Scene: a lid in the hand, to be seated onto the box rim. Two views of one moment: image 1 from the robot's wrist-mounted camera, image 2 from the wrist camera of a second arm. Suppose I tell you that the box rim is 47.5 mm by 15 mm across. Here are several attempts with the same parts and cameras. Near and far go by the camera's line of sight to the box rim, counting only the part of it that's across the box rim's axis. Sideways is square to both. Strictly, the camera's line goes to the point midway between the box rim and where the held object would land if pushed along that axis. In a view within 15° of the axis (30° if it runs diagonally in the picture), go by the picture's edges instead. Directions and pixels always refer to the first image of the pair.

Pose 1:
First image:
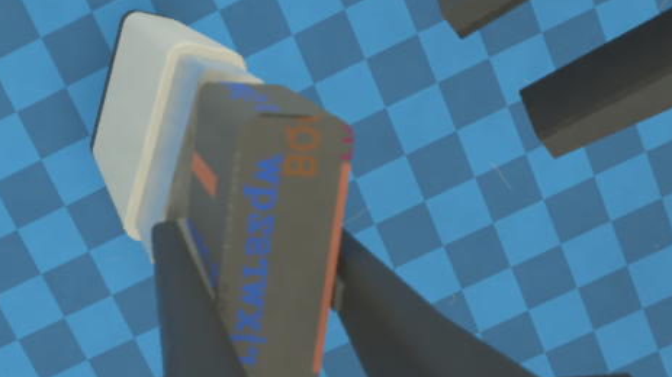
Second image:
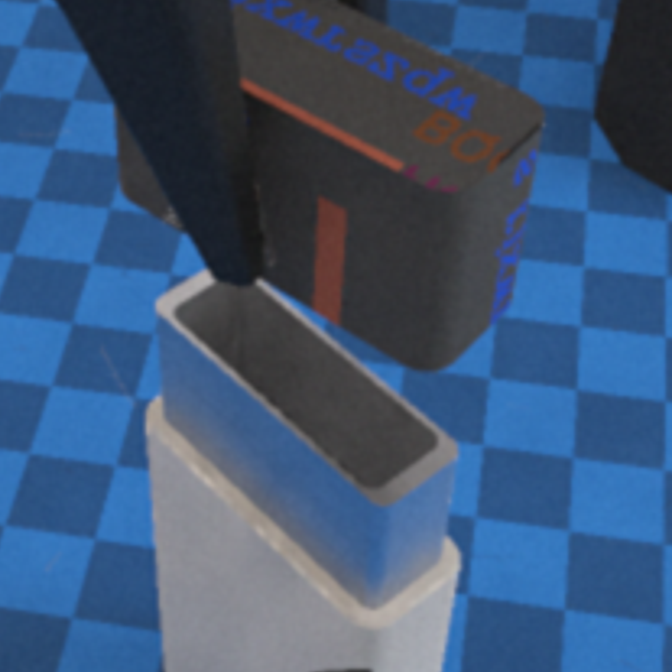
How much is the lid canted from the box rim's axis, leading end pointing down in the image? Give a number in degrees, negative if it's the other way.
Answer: 0

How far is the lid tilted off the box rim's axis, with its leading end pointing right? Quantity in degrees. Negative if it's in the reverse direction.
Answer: 1

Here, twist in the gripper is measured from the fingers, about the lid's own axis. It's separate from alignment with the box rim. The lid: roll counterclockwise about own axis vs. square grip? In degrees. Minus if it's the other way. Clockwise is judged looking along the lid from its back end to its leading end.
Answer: -7

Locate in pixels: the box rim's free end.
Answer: (207, 175)

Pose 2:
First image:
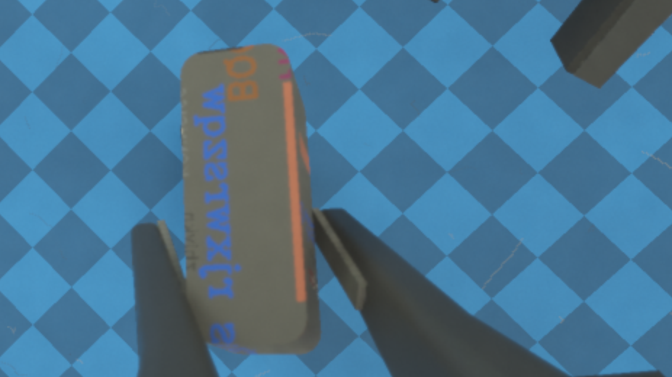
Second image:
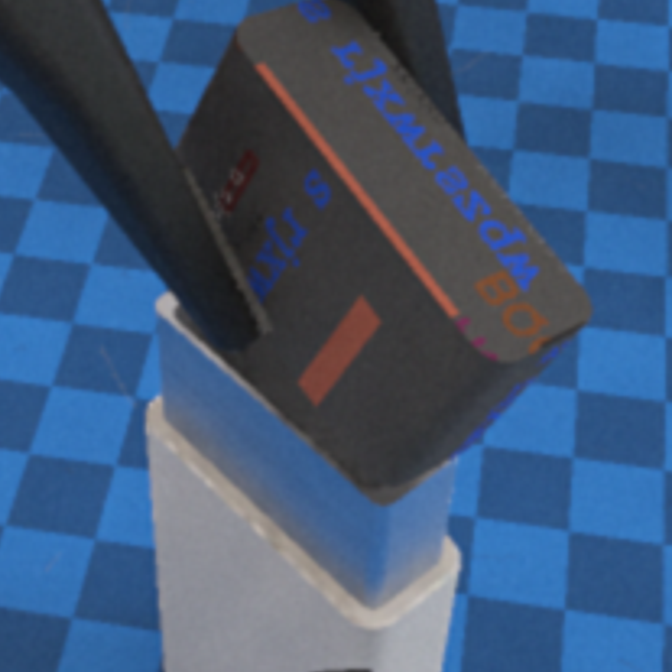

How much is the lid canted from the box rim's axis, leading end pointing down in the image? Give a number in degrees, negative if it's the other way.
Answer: 17

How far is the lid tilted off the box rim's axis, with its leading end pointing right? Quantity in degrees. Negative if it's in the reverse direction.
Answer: 14

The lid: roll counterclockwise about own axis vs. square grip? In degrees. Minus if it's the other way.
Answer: -6

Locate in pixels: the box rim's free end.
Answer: (250, 227)

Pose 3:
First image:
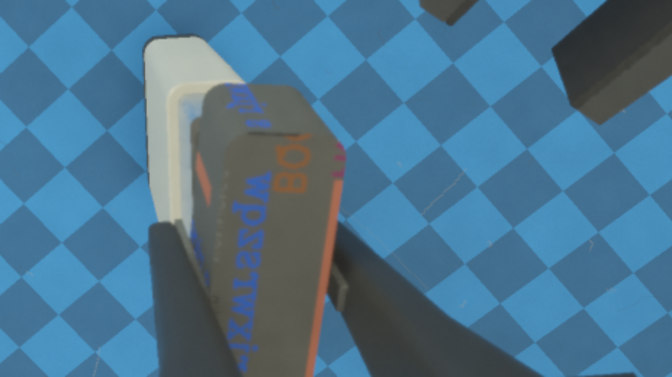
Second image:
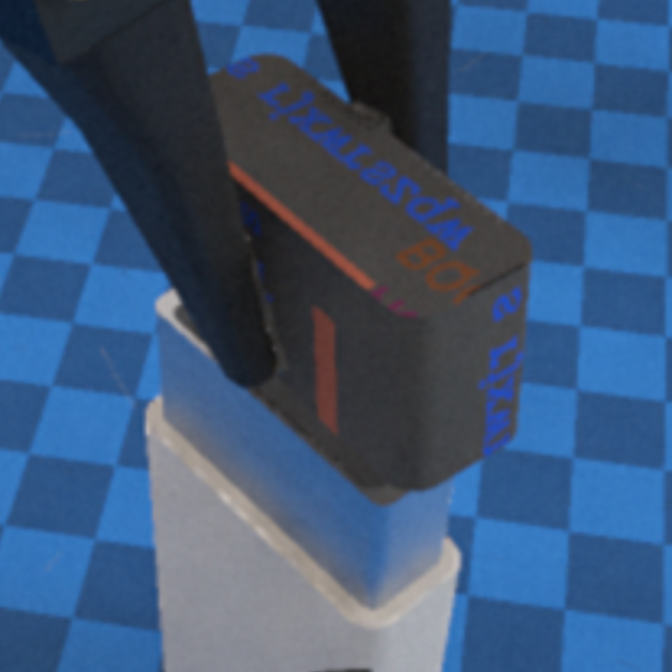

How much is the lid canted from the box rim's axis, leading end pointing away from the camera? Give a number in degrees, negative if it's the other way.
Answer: -5

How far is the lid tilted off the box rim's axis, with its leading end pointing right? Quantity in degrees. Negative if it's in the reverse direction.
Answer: 3

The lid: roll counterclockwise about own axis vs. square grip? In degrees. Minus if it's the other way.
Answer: -5

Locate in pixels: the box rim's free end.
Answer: (228, 223)

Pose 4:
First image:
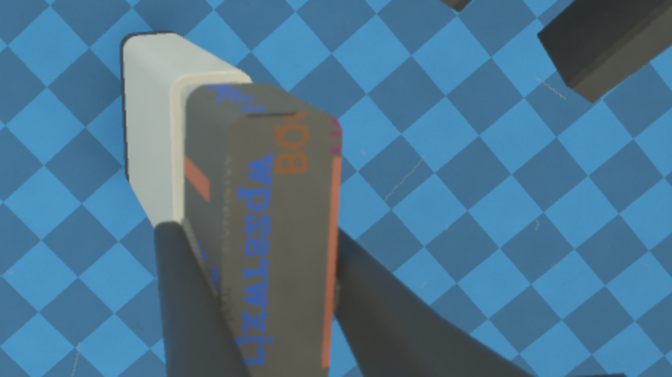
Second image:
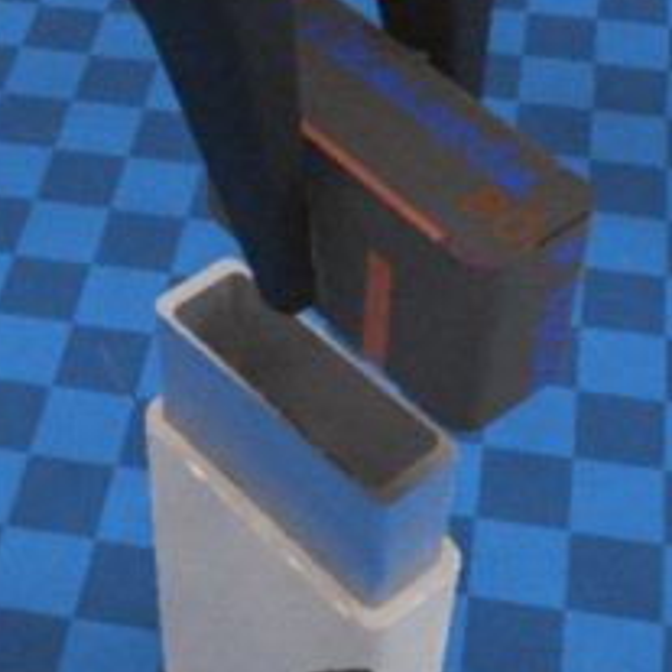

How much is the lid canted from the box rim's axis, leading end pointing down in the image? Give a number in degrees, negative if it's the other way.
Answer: 0

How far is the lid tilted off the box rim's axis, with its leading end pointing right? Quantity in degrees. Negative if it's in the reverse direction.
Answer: -1

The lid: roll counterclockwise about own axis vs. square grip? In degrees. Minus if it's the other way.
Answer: -3

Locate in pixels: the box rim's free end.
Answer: (241, 209)

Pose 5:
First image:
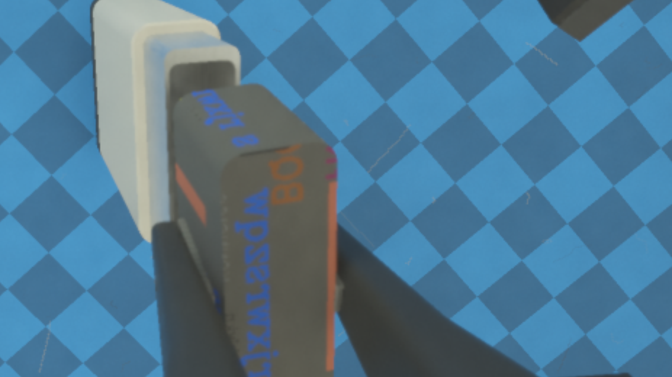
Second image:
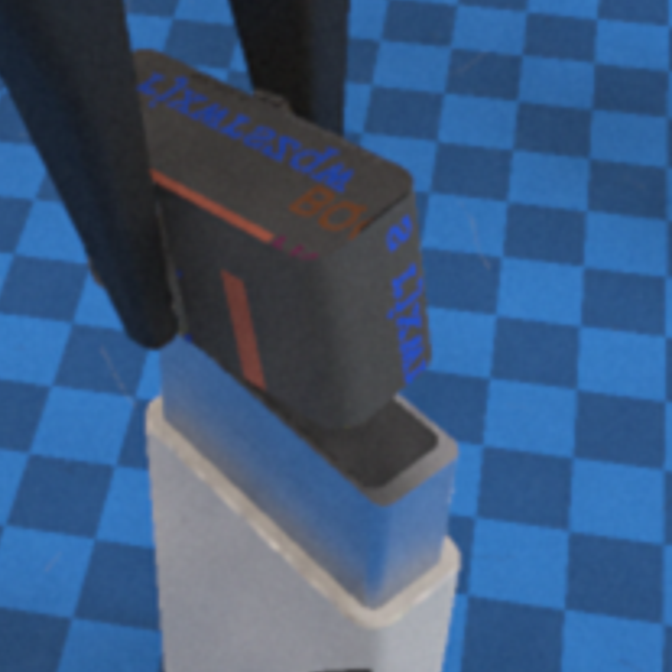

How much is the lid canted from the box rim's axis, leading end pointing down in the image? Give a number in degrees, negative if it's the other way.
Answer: -9

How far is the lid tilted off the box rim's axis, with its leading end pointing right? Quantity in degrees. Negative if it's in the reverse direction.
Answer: -4

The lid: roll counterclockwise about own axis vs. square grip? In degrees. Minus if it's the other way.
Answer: 3

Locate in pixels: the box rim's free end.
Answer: (204, 163)
